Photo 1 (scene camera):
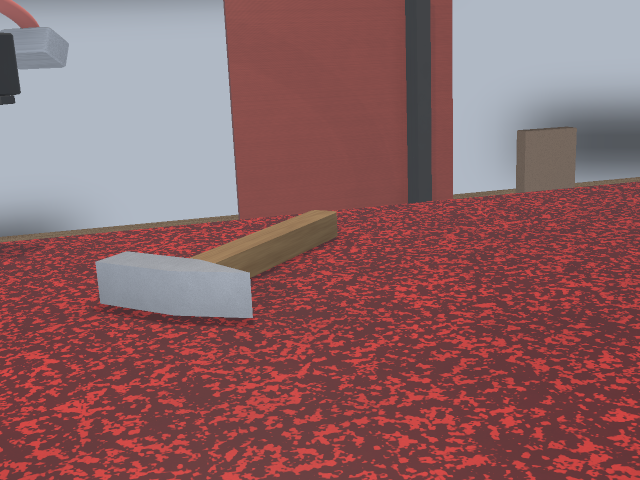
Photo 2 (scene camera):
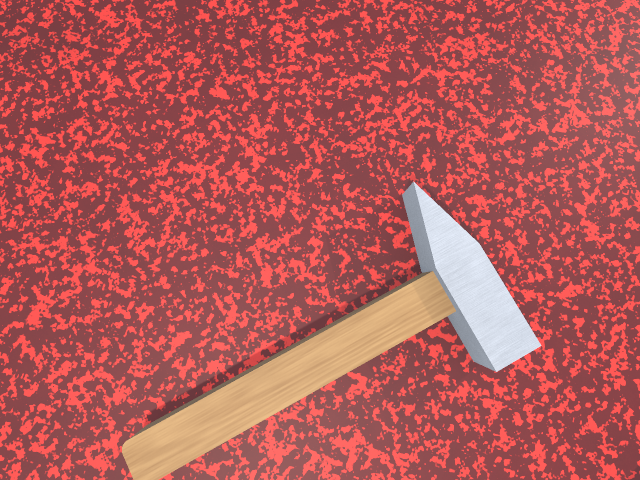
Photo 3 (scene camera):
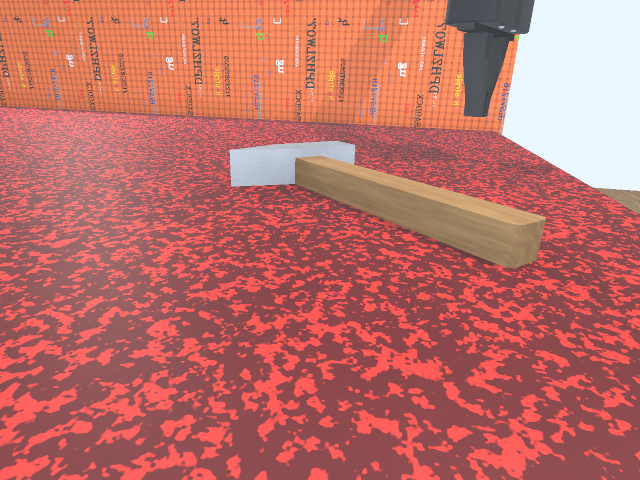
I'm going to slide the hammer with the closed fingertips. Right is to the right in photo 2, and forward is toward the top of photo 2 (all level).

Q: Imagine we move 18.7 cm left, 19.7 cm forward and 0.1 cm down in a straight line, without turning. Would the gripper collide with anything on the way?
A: No.
